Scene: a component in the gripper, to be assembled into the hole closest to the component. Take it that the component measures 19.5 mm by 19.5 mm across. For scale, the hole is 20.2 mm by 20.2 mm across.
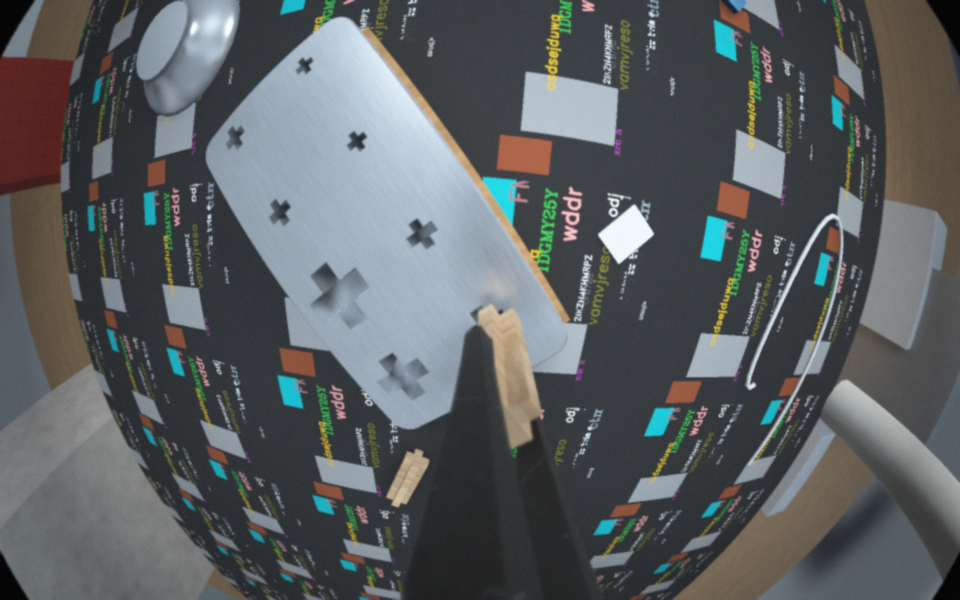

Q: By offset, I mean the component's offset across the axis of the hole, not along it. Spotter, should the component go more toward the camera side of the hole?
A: No
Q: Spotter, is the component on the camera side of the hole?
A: Yes
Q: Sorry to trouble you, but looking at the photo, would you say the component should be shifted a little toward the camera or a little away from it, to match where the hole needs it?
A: away
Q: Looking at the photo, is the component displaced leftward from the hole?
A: No
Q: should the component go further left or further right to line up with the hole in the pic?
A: further left
